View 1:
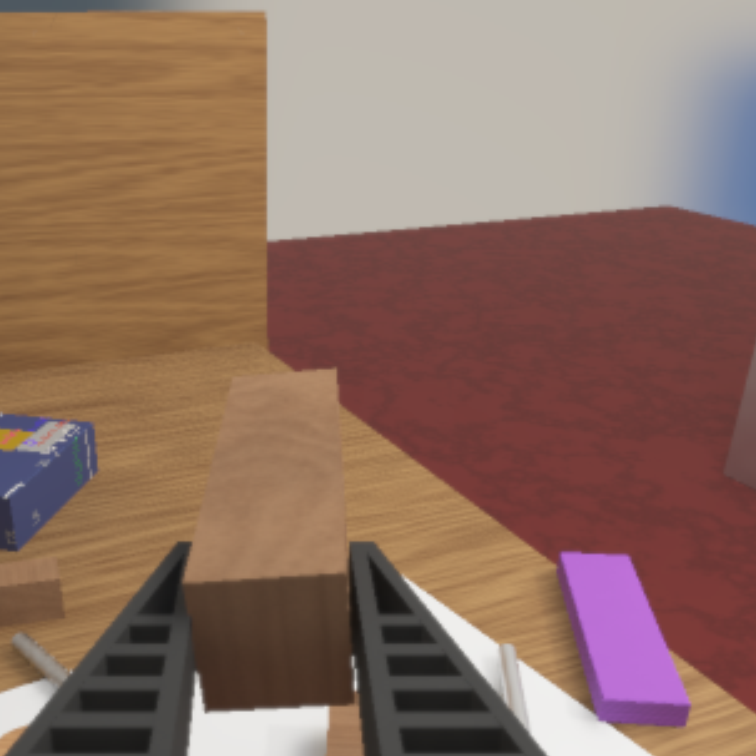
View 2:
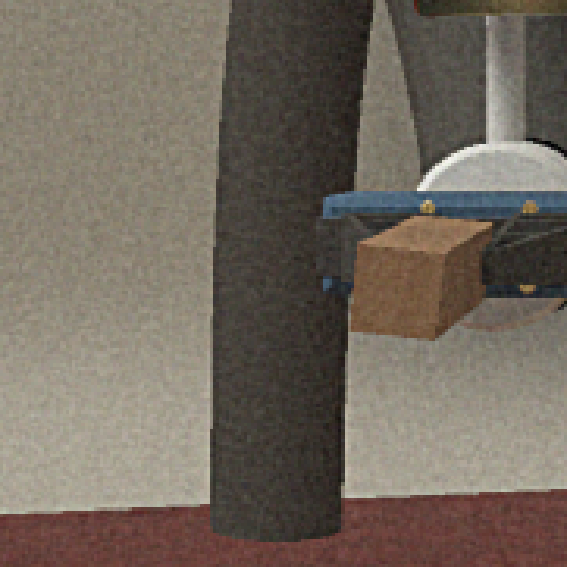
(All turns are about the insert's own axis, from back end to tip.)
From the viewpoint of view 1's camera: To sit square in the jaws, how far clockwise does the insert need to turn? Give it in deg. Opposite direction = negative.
+6

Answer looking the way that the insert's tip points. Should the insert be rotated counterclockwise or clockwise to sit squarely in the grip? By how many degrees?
Clockwise, 6°
